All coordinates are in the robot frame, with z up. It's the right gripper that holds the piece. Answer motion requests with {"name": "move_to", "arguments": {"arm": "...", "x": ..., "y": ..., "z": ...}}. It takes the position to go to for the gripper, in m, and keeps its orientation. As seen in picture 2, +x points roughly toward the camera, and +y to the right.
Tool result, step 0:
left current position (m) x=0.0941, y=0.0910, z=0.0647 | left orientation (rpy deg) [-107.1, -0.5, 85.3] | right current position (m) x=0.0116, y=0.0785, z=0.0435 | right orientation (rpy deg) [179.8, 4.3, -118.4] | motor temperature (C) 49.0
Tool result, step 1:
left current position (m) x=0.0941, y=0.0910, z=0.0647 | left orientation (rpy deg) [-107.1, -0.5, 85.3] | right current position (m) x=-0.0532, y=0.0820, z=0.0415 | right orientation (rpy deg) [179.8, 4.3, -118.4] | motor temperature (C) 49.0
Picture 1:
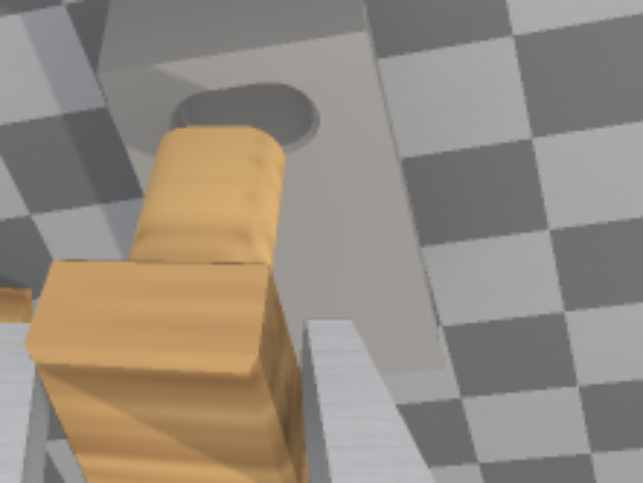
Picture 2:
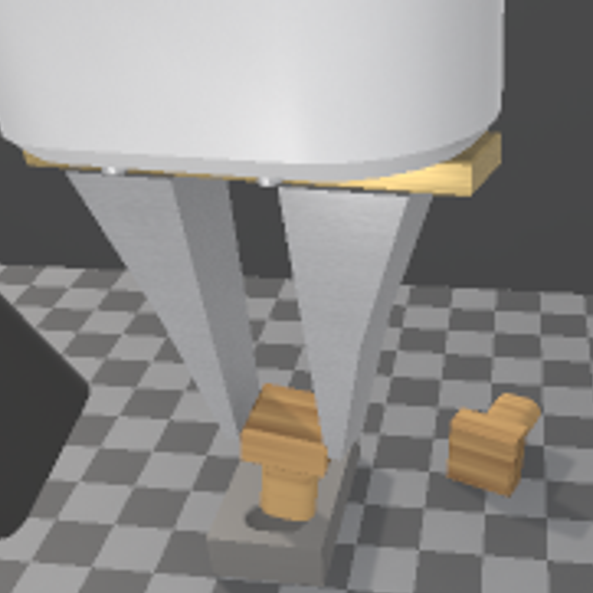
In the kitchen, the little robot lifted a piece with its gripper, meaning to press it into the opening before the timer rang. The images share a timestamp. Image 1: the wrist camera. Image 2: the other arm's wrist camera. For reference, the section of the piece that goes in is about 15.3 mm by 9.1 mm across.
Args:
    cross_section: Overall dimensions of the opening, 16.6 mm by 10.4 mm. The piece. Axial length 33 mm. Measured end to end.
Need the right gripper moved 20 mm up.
{"name": "move_to", "arguments": {"arm": "right", "x": -0.0532, "y": 0.0820, "z": 0.0615}}

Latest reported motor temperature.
49.0 C
